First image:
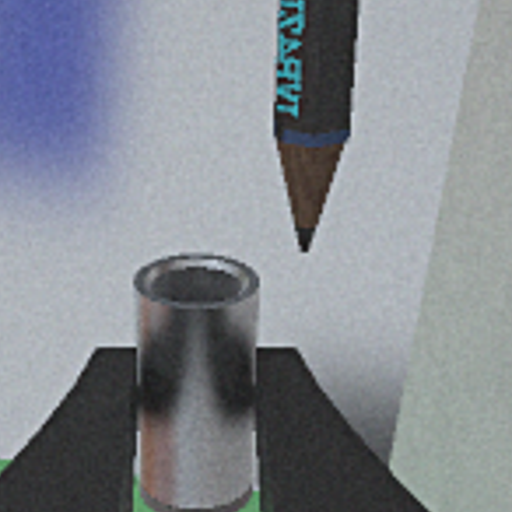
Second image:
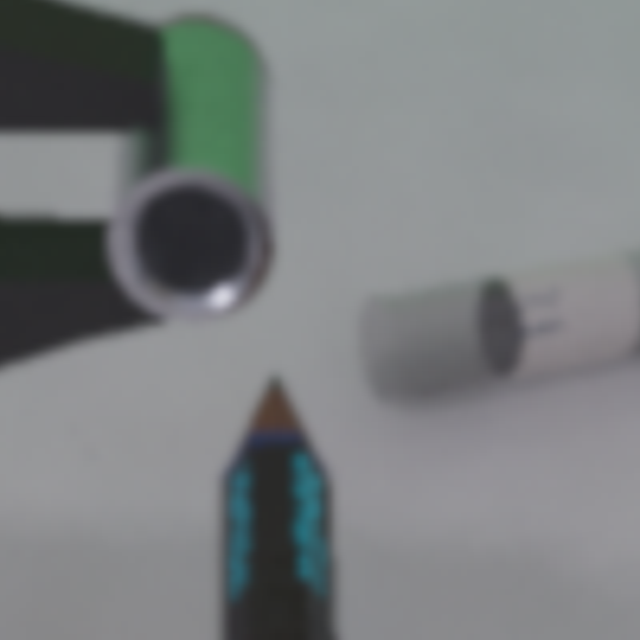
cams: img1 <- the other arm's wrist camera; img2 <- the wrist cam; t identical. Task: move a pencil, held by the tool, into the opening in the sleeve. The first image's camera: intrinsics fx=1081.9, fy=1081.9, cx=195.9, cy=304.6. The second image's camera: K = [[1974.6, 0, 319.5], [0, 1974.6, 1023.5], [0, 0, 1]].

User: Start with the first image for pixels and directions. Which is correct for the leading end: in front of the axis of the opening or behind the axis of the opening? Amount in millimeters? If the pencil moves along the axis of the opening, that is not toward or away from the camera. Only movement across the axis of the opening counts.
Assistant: Behind, 8.5 mm
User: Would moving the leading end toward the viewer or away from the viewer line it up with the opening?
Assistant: Toward
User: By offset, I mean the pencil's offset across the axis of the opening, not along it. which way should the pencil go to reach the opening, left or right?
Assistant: left
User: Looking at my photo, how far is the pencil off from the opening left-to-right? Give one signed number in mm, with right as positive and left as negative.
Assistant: +14.2 mm
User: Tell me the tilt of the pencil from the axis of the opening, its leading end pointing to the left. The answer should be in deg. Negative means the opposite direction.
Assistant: 0
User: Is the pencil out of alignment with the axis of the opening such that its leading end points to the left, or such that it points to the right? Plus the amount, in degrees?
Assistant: 0°
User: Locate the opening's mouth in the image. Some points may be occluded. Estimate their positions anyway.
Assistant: (196, 280)
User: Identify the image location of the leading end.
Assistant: (304, 251)
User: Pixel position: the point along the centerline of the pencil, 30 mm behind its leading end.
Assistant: (316, 30)
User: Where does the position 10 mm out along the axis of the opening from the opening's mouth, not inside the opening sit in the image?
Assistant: (196, 208)
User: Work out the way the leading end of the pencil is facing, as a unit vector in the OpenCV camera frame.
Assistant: [0.00, 0.89, 0.46]
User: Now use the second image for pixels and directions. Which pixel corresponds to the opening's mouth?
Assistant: (192, 247)
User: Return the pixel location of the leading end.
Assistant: (274, 378)
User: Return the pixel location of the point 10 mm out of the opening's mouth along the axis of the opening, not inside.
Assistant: (190, 302)
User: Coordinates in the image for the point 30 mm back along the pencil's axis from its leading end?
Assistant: (277, 557)
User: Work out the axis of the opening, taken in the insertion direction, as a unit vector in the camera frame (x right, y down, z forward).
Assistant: [-0.02, -0.78, 0.63]
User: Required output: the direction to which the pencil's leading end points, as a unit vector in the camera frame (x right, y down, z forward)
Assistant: [-0.02, -0.78, 0.63]
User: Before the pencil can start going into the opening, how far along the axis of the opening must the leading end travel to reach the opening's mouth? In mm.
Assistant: 0.7 mm
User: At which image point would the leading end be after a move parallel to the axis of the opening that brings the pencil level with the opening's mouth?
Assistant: (274, 374)
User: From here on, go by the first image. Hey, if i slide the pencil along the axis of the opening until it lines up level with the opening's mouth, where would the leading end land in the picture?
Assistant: (304, 255)
